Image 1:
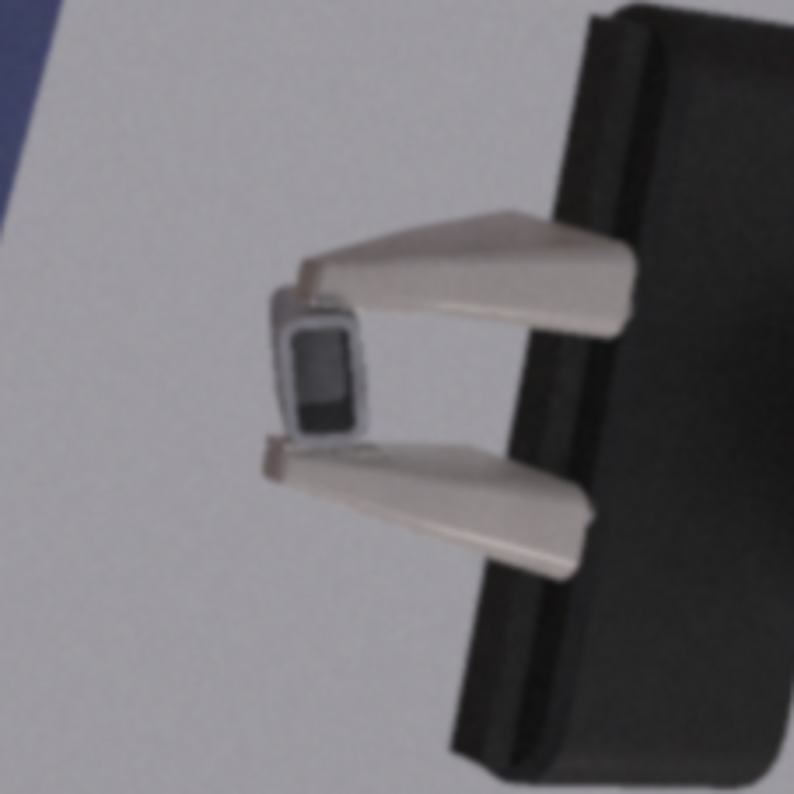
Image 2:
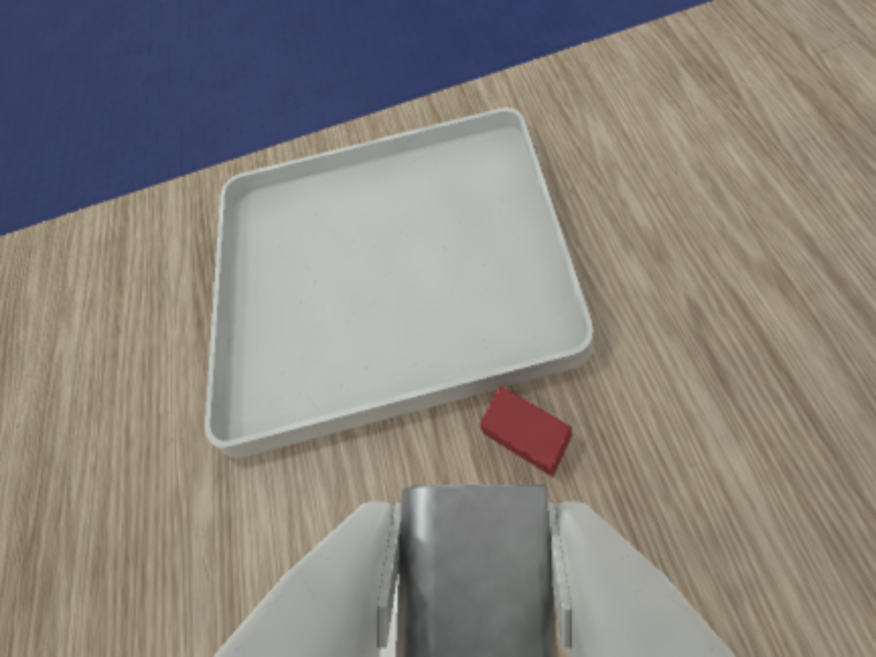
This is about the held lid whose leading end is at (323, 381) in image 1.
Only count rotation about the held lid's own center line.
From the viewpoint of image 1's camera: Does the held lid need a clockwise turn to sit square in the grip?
yes
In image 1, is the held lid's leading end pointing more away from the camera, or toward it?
toward
